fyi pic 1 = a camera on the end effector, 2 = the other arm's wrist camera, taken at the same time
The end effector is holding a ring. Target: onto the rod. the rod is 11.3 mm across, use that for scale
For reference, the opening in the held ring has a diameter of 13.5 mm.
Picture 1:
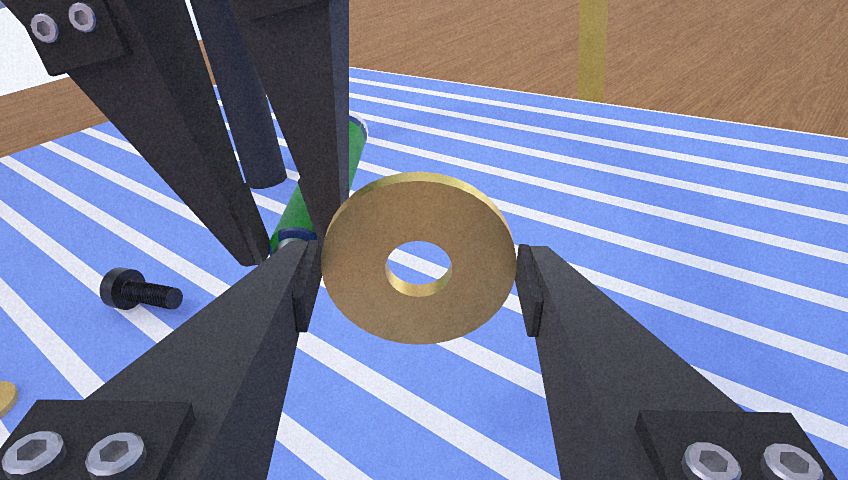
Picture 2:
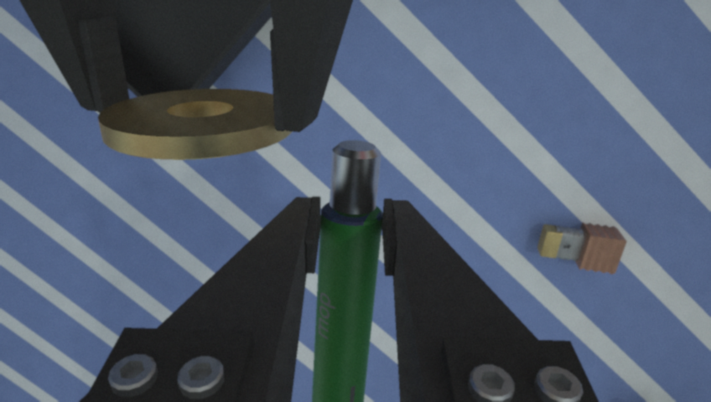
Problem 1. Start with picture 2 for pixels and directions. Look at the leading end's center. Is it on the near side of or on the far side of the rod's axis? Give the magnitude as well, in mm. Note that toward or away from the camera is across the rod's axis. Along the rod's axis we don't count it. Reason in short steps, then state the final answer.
Picture 2: leading end at [202, 128], rod at [357, 145]
Picture 1: leading end at [418, 257], rod at [281, 294]
Let g be the gap along the axis, d the offset away from picture 2's camera, and s the offset to the right in picture 2
s ≈ -34.1 mm
In picture 2 it looks 1.0 mm out along the axis: 0.96 g + 0.28 d + 0.04 s = 1.0
In picture 1 it looks 23.4 mm across the axis (right is positive): 0.72 d - 0.69 s = 23.4
Solving: g = 2.5 mm, d = -0.2 mm
=> 0.2 mm to the near side

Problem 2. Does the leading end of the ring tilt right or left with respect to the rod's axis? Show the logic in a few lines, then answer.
Leading end at [202, 128]
10 mm back along its center line: [197, 82]
If it were straight, that would be at [200, 82]
The difference has a component of 2.9 px left
At about 4.97 px/mm, that's 2.9 / 4.97 = 0.6 mm
Its rear end leans asin(0.6 / 10) = 3° that way, so its leading end points right
=> right

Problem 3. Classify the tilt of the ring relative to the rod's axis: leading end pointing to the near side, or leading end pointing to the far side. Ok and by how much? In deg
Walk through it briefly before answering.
If it were straight, the ring would be seen about 75° from end-on
It's seen about 74° from end-on
Its rear end leans 75 - 74 = 1° to the near side, so its leading end points to the far side
=> 1 deg to the far side
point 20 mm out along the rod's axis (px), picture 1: [256, 357]
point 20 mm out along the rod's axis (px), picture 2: [364, 55]
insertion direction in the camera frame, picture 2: [-0.07, 0.92, 0.39]
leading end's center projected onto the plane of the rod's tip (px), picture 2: [203, 141]
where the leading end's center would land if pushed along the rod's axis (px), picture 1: [419, 250]
